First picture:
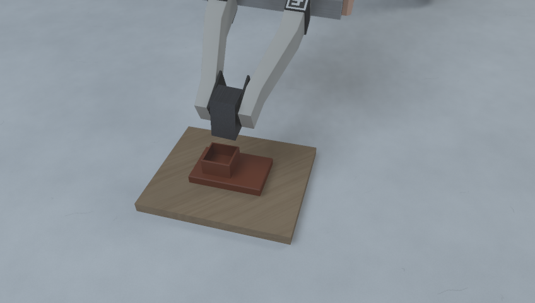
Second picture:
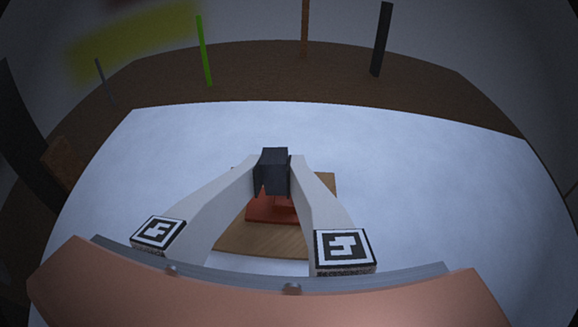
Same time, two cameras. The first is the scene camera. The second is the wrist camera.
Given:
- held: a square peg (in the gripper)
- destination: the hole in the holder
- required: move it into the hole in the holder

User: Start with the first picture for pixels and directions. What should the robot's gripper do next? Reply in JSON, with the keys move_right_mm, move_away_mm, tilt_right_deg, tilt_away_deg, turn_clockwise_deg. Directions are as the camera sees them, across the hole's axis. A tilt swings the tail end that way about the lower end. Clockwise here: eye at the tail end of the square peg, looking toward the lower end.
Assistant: {"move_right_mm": -7.2, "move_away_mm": -2.9, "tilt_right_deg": -3, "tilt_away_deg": 6, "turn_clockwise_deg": 1}

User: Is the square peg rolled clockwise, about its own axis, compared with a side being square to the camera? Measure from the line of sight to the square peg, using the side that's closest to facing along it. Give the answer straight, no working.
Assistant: yes
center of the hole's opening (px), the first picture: (220, 153)
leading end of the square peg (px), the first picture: (227, 130)
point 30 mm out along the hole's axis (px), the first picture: (216, 122)
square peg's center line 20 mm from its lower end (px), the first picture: (226, 109)
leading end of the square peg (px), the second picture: (278, 186)
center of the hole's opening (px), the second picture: (285, 195)
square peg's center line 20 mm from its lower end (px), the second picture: (275, 169)
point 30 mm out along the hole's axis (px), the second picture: (285, 173)
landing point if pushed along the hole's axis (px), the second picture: (279, 199)
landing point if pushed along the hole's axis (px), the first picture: (229, 150)

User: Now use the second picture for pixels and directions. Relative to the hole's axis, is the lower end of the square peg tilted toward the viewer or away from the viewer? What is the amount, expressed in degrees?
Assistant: 4 degrees toward

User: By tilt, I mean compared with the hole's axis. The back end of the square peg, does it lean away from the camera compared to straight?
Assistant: Yes
